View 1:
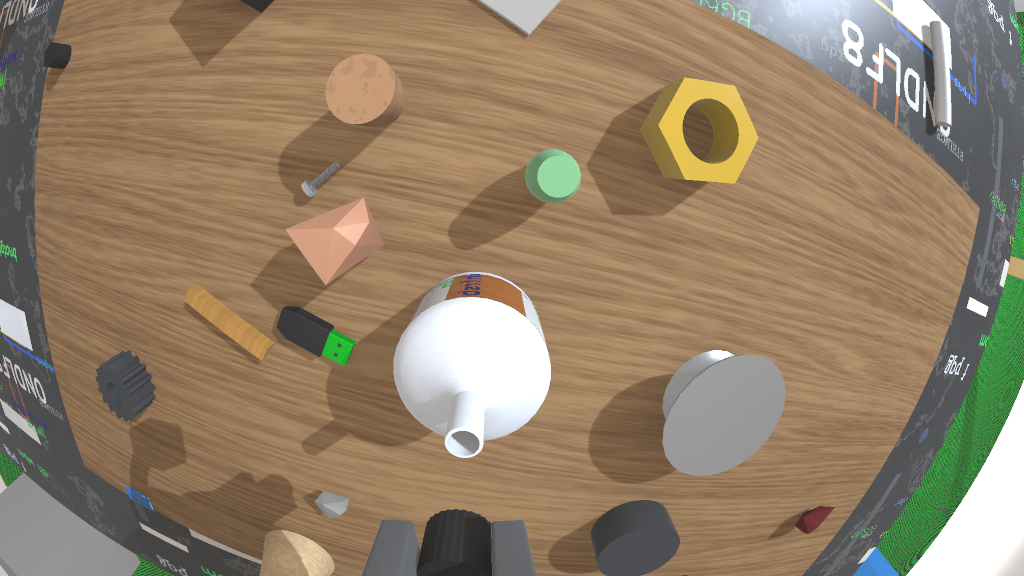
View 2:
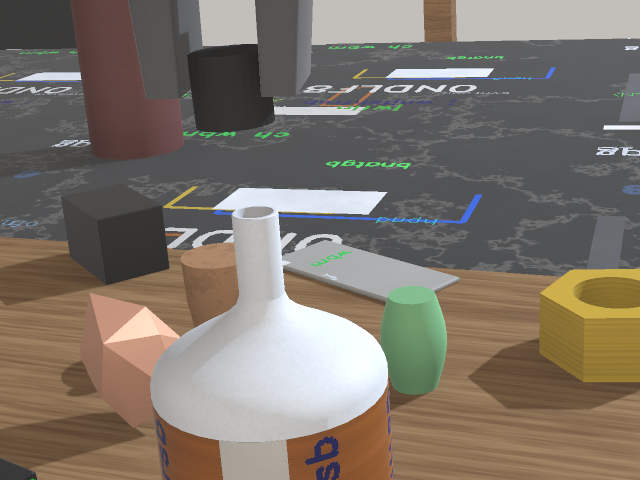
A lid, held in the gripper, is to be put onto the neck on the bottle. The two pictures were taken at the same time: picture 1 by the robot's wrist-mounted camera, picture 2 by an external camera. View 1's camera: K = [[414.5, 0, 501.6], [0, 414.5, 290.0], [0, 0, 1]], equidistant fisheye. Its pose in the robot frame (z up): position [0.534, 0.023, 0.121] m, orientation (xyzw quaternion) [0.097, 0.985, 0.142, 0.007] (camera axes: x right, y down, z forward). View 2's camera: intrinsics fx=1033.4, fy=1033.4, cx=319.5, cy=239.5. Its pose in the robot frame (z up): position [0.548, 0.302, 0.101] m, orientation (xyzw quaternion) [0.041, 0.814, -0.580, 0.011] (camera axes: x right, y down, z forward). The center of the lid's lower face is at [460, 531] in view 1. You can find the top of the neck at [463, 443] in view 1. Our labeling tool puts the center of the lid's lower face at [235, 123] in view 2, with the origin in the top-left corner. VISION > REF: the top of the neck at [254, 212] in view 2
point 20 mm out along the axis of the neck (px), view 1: [457, 496]
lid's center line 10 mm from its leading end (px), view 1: [456, 564]
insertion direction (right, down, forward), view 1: [-0.01, -0.28, 0.96]
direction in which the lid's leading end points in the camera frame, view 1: [0.01, -0.27, 0.96]
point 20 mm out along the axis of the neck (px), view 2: [246, 122]
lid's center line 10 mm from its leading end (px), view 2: [229, 73]
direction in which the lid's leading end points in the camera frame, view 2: [0.09, 0.94, 0.31]
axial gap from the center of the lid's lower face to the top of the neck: 22.1 mm
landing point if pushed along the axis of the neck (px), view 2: [245, 226]
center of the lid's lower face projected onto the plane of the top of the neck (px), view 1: [465, 471]
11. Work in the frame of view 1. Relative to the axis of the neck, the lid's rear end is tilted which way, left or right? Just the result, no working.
left
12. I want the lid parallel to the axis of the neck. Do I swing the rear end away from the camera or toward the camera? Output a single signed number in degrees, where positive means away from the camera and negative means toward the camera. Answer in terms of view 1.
0.4
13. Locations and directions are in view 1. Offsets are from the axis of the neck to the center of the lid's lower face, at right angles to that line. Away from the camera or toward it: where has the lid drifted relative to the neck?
Away from it
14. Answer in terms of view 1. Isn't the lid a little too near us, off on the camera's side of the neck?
No
